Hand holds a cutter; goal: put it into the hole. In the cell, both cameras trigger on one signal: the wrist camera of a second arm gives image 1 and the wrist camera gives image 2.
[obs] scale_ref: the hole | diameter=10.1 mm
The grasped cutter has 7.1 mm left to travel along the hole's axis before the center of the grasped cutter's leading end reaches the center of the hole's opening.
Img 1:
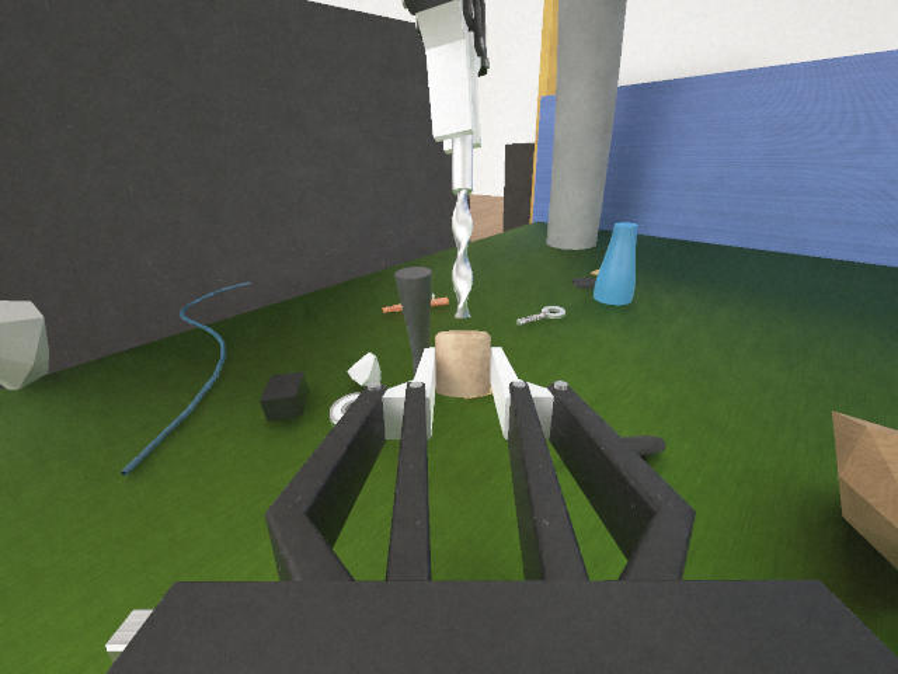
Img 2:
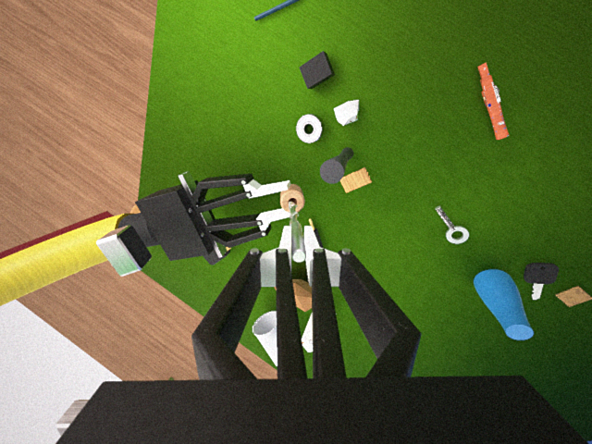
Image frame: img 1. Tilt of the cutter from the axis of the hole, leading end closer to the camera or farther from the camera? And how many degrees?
0°

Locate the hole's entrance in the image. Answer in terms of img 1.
x=462, y=332

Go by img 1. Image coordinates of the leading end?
x=462, y=317

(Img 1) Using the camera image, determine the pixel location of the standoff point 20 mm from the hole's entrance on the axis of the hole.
x=462, y=290

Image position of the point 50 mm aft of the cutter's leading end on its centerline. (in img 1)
x=462, y=210

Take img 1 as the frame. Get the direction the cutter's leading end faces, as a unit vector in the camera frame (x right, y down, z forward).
[0.01, 1.00, 0.09]

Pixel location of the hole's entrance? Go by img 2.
x=292, y=202

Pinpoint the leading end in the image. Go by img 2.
x=292, y=204

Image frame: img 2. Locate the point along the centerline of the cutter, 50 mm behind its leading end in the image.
x=295, y=223

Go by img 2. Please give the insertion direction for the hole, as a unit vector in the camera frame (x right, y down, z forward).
[-0.05, -0.39, 0.92]

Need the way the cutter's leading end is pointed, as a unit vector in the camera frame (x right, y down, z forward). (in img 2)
[-0.05, -0.39, 0.92]

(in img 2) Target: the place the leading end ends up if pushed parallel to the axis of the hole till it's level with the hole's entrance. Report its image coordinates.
x=292, y=202

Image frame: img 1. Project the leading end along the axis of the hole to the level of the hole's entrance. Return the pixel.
x=462, y=332
